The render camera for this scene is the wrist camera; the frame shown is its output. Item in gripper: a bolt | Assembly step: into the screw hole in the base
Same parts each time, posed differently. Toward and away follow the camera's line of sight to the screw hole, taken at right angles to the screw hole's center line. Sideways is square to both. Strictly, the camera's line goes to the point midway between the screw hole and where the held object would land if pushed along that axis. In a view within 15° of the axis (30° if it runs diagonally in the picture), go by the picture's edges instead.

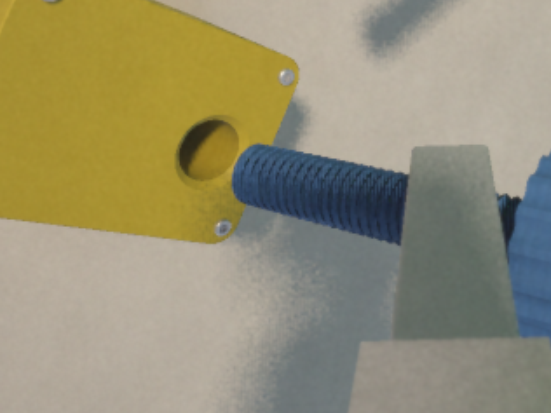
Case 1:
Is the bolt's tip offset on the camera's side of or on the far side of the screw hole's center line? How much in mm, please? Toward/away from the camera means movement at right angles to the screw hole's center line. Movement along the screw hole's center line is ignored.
Far side, 1 mm
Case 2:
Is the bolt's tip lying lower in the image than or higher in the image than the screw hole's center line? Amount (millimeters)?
Higher, 1 mm
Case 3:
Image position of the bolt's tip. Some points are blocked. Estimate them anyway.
(252, 173)

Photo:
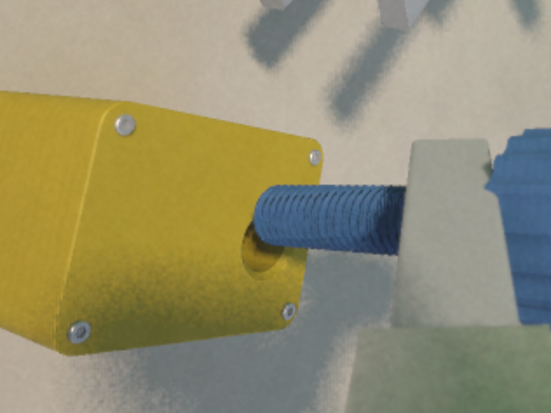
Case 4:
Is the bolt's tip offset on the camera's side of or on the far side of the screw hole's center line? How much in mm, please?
Camera's side, 13 mm
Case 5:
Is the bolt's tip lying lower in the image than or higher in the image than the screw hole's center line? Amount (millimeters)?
Higher, 7 mm
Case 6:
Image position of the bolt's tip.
(276, 214)

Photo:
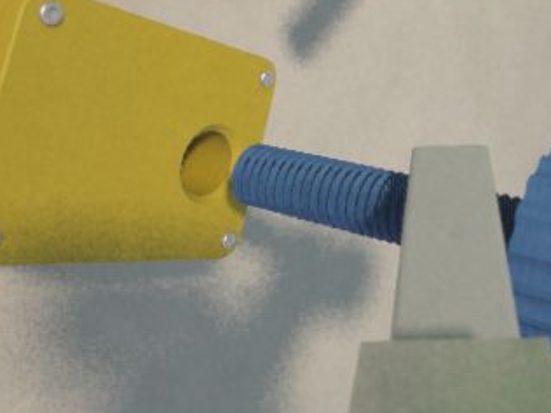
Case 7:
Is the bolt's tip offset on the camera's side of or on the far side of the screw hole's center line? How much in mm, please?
0 mm
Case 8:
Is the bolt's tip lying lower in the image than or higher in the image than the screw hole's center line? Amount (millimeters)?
0 mm
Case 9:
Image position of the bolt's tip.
(252, 173)

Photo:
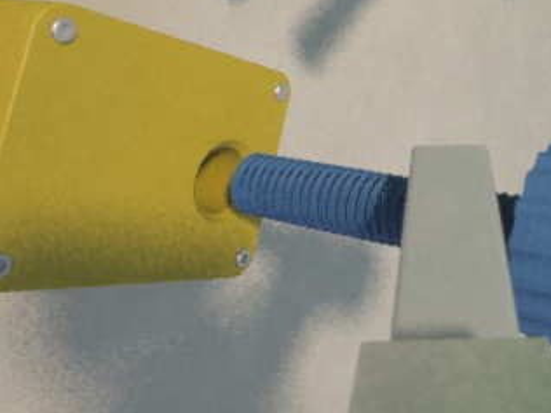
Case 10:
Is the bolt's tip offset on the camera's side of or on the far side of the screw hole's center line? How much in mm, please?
Far side, 2 mm
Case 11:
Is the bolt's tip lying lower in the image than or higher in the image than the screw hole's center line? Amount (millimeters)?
Higher, 1 mm
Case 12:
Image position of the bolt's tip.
(252, 183)

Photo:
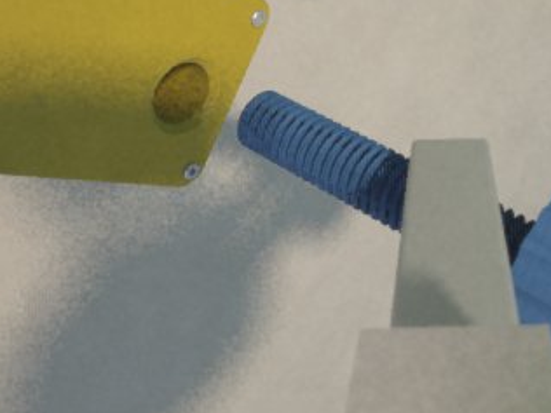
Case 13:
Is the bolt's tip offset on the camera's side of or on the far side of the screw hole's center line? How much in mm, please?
Far side, 4 mm
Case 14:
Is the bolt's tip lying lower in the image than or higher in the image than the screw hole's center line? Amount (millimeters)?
Higher, 4 mm
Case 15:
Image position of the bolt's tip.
(259, 118)

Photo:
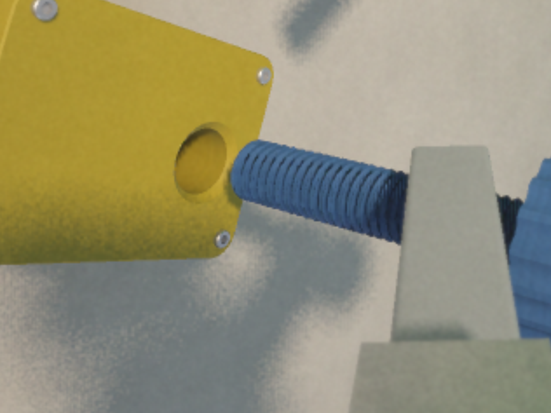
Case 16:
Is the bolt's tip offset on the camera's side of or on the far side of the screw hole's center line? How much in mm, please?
Far side, 2 mm
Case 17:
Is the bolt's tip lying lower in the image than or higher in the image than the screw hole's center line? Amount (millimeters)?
Higher, 1 mm
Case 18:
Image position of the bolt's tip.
(252, 169)

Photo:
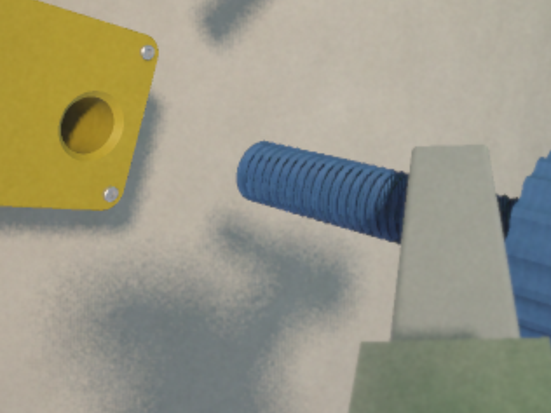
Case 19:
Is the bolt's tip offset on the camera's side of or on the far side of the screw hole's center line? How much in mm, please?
Far side, 1 mm
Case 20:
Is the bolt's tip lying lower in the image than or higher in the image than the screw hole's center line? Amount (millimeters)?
Lower, 2 mm
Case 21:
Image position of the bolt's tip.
(257, 170)

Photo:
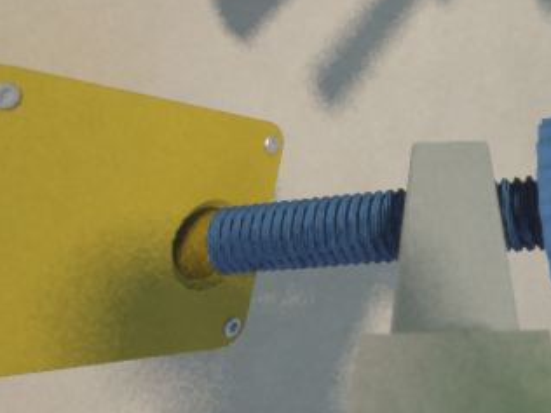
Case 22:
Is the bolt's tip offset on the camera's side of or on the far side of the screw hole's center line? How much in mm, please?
Far side, 1 mm
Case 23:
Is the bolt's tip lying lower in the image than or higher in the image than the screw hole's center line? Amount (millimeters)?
Higher, 2 mm
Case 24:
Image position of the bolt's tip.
(225, 240)
